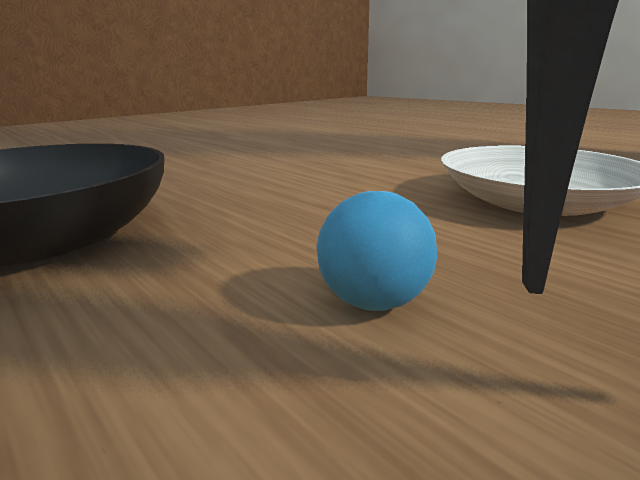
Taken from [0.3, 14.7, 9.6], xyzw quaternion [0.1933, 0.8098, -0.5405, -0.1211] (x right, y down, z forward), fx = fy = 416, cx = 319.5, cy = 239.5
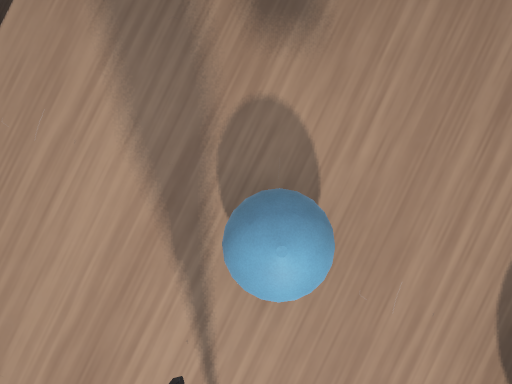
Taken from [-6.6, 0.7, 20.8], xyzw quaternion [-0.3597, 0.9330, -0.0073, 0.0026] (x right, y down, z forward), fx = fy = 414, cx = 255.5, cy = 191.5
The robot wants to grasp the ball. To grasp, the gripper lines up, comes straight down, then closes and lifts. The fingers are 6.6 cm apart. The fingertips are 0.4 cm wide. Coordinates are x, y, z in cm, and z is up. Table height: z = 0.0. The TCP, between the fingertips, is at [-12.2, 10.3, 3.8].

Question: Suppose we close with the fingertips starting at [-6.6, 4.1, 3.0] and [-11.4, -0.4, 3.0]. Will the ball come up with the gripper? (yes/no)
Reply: yes

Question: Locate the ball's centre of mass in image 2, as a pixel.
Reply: [278, 244]
